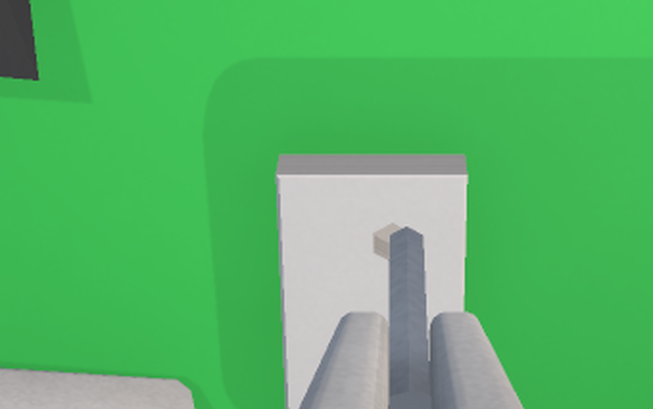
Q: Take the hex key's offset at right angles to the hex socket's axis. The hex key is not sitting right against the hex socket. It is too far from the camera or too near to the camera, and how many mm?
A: Too near to the camera, by 4 mm.

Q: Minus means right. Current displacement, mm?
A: -2 mm

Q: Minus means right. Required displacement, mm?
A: 2 mm
